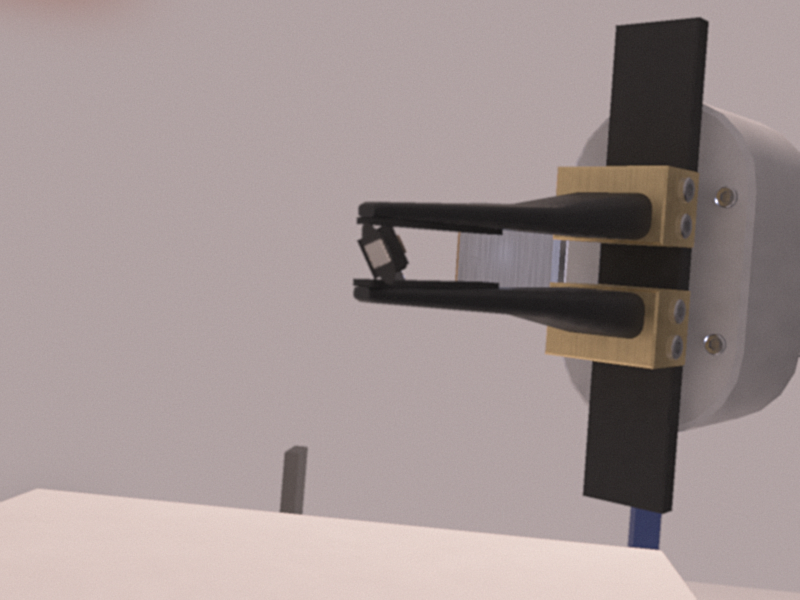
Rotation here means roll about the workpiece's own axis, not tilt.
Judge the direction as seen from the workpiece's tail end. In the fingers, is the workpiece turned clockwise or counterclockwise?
Clockwise
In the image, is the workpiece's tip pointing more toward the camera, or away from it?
Toward
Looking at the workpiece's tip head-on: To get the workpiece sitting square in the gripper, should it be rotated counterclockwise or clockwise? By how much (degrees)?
28° clockwise
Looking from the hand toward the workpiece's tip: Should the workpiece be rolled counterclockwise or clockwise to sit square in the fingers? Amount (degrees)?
28° counterclockwise
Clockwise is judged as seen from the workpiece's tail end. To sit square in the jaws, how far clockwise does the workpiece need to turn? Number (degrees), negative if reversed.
-28
